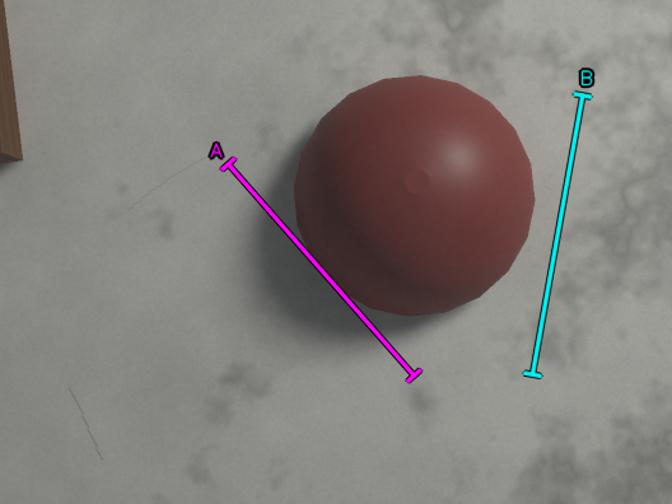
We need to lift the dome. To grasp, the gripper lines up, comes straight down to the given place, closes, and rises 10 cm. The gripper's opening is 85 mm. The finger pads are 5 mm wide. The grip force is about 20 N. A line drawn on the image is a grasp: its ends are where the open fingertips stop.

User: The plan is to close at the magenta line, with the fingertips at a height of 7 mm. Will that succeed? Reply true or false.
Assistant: false
